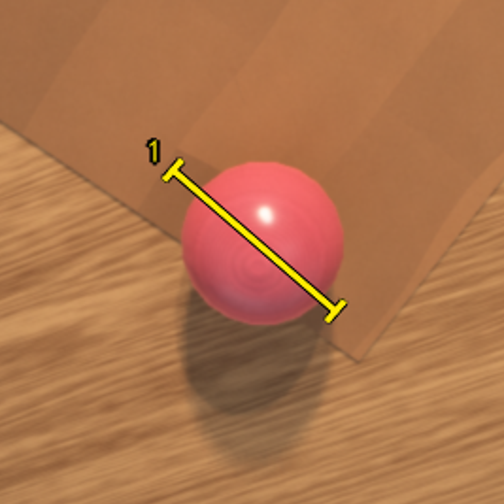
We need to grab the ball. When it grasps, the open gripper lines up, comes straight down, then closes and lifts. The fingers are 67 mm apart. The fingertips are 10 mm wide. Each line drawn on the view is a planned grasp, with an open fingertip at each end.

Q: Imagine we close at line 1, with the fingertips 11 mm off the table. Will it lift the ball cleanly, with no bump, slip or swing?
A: Yes
